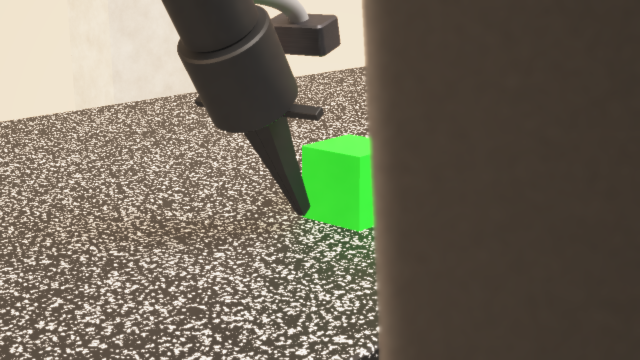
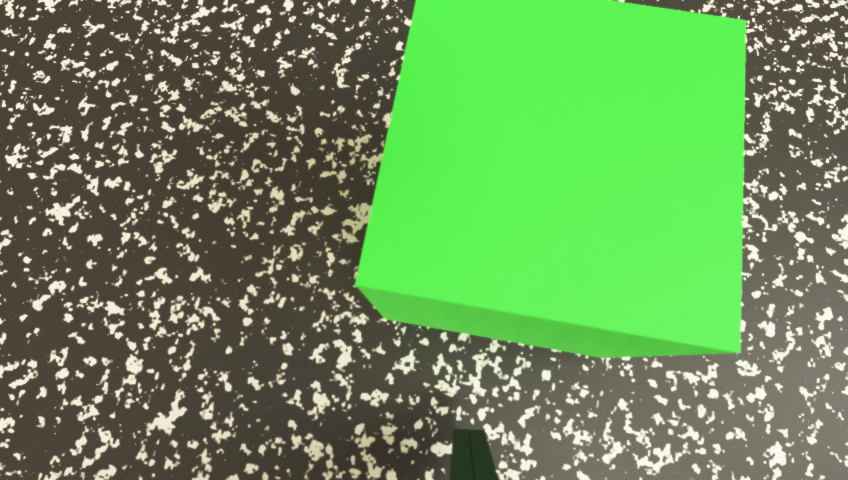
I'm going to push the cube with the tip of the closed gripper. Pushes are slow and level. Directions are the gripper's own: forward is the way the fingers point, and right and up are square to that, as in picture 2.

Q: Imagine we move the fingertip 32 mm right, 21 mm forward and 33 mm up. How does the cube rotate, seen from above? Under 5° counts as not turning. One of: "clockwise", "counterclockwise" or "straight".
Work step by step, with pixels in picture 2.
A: The push goes from (466, 443) to (602, 277).
In picture 2, it goes mostly up.
The center of mass is at (528, 200). Projected to the push's height, it's at (516, 218).
The push's line passes right of the center of mass.
Pushing up, right of the center of mass, turns it counterclockwise.
Answer: counterclockwise
